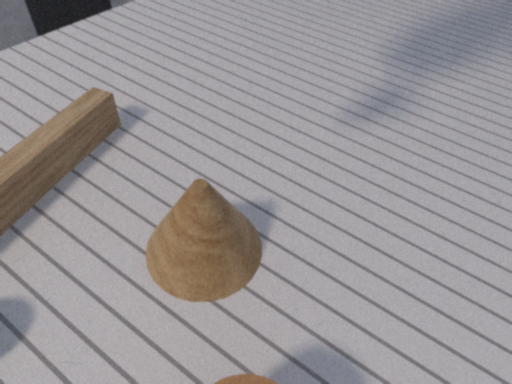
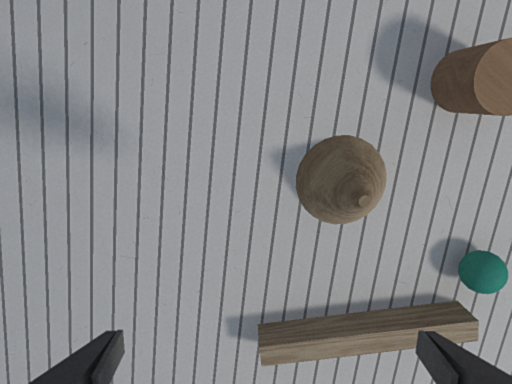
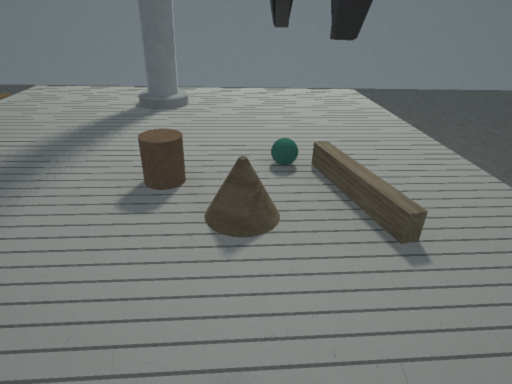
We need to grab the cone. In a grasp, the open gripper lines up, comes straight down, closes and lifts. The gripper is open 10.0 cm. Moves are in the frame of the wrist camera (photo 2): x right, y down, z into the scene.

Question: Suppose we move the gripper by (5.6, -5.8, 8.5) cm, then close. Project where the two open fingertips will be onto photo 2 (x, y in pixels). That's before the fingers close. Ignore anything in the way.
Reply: (276, 178) and (449, 180)

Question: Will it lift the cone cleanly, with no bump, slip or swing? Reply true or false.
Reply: false
